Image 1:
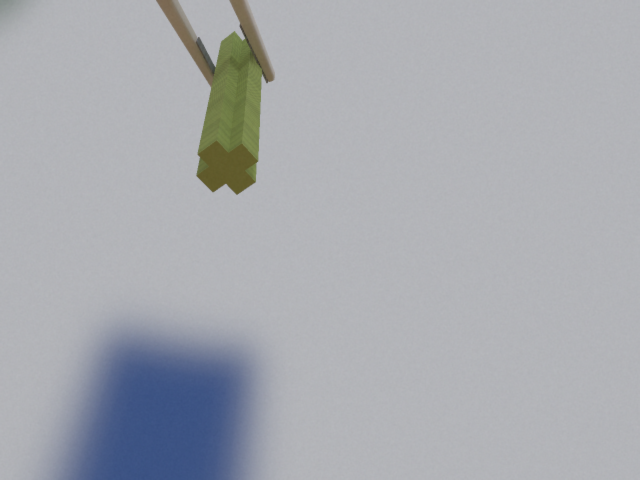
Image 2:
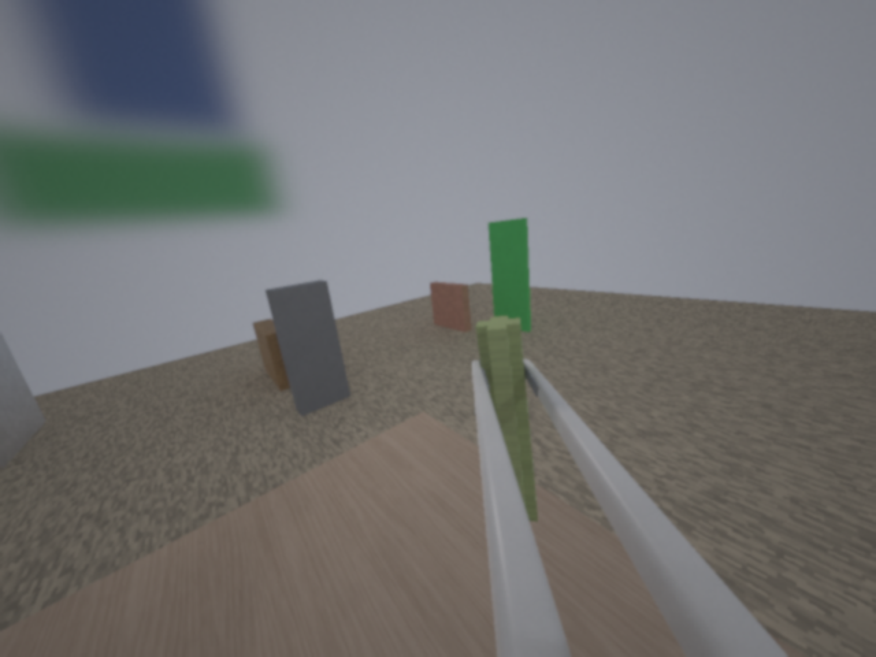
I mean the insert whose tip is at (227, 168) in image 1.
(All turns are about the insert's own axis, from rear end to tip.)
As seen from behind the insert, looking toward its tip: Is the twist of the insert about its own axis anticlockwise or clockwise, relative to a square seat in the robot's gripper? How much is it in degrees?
15° clockwise
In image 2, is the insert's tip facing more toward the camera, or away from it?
Away
